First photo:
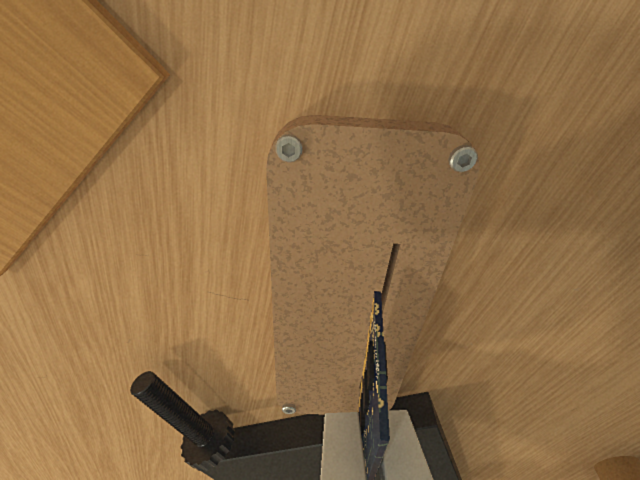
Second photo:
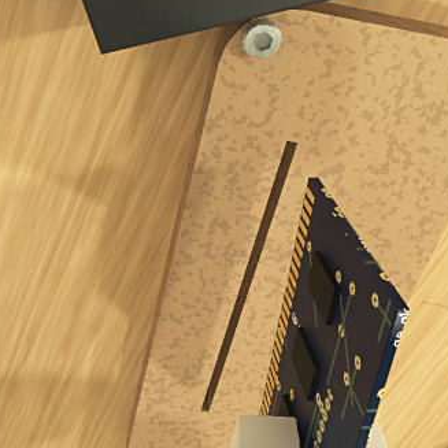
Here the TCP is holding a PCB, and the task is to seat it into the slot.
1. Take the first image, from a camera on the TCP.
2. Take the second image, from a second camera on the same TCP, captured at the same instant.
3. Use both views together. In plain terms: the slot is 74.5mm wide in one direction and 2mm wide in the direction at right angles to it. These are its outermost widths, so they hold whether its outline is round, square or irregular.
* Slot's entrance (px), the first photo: (375, 330)
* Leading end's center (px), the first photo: (366, 365)
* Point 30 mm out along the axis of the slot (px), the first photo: (390, 421)
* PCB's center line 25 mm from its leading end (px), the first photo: (367, 460)
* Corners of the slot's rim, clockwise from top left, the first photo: (392, 246), (399, 247), (364, 387), (359, 386)
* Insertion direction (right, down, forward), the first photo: [0.01, -0.58, 0.81]
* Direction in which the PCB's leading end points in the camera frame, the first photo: [0.09, -0.68, 0.73]
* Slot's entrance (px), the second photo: (241, 297)
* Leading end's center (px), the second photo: (275, 356)
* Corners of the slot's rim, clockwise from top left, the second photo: (284, 146), (296, 148), (209, 408), (201, 408)
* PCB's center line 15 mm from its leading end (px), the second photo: (299, 429)
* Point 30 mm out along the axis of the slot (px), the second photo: (262, 443)
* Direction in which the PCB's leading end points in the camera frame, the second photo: [-0.18, -0.38, 0.91]
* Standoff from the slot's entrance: 1.37 cm
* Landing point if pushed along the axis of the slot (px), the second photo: (264, 299)
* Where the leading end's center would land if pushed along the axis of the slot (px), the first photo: (361, 329)
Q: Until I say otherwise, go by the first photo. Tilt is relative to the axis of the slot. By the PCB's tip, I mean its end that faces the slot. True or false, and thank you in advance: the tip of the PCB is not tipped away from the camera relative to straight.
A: True
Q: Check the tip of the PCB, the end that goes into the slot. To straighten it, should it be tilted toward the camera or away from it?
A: Away from it
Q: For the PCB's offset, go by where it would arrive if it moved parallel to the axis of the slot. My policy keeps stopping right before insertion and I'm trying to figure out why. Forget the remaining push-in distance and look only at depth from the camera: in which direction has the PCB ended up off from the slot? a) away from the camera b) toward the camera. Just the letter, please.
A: b
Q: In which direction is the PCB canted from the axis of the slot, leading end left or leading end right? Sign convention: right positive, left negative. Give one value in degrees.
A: 6
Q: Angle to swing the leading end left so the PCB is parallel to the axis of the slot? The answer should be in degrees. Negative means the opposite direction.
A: 6
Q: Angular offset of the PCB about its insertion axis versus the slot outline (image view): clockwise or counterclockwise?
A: counterclockwise
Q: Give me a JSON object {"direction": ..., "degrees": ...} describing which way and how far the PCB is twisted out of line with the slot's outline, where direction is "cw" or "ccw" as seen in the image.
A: {"direction": "ccw", "degrees": 4}
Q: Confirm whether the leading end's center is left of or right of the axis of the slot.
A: Left
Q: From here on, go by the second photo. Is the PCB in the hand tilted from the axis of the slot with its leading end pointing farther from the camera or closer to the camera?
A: Farther
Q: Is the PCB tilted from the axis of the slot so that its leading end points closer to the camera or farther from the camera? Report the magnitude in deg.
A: Farther, 5°
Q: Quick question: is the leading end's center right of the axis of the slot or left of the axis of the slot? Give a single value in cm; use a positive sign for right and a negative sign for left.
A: 0.45
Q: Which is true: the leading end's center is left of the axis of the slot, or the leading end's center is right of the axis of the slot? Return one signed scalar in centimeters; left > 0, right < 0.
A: -0.45
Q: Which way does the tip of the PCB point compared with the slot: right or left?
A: Left
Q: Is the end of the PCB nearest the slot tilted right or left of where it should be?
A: left
